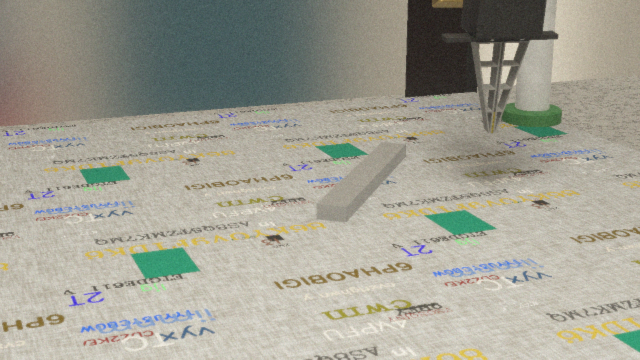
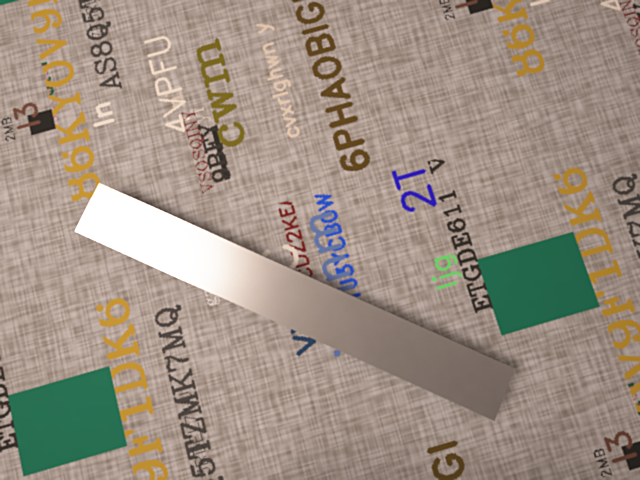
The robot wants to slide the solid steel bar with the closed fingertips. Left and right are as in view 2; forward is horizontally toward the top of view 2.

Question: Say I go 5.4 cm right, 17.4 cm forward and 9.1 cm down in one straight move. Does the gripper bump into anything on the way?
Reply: Yes.
